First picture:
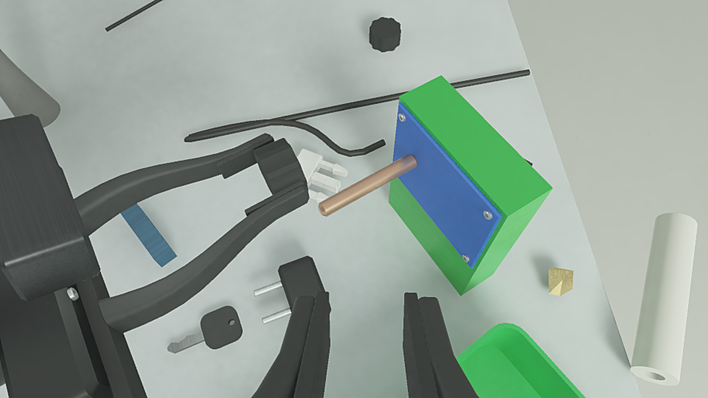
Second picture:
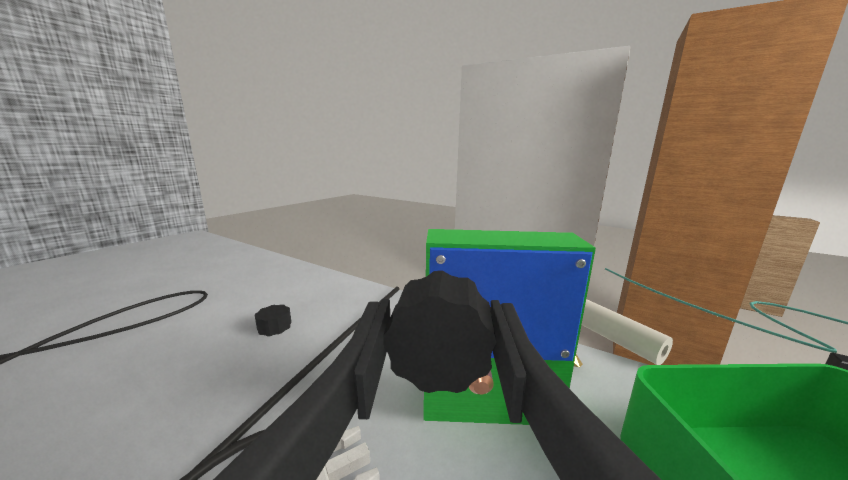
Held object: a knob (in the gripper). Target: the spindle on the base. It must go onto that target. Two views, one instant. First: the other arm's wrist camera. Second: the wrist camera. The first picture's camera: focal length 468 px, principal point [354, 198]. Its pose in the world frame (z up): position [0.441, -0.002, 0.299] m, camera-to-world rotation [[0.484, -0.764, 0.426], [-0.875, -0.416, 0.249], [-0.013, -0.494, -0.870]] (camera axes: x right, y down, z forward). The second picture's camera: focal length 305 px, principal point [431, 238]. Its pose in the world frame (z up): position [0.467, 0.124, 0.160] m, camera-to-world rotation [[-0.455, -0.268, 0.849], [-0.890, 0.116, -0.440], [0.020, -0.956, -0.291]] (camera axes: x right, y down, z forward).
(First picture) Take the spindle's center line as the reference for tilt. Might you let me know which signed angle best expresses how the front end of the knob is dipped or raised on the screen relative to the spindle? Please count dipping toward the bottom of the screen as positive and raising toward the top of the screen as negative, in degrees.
+3°
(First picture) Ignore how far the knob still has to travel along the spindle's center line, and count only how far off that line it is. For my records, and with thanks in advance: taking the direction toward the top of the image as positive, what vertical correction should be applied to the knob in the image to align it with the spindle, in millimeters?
-26 mm
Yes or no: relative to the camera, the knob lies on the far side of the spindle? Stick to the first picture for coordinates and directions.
No
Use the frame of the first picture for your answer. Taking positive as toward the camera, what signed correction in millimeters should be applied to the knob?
-18 mm
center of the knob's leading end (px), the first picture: [295, 164]
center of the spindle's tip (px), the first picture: [320, 211]
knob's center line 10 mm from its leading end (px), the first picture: [276, 173]
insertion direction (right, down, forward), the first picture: [0.85, -0.47, 0.25]
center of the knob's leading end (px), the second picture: [442, 314]
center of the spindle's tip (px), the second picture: [481, 388]
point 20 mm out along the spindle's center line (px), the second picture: [491, 445]
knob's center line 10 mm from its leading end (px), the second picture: [439, 334]
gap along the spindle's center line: 3 mm
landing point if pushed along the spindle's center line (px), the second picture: [442, 309]
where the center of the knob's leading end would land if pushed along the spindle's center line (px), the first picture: [301, 161]
